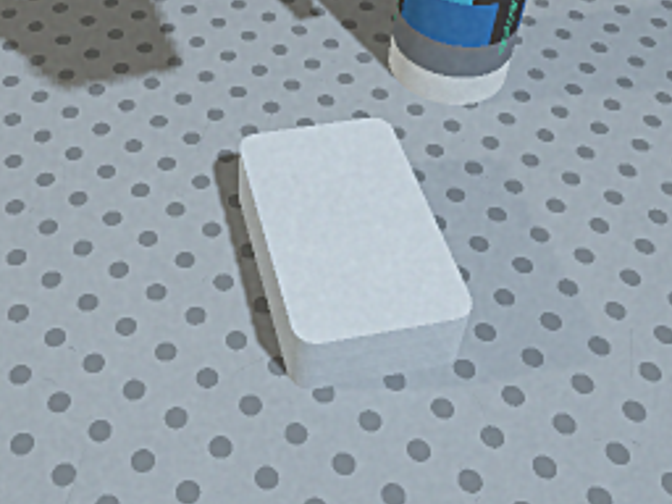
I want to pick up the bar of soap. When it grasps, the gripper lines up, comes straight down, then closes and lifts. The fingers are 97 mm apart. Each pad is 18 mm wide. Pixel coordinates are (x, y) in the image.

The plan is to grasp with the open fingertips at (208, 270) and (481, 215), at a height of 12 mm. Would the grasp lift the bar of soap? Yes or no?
Yes
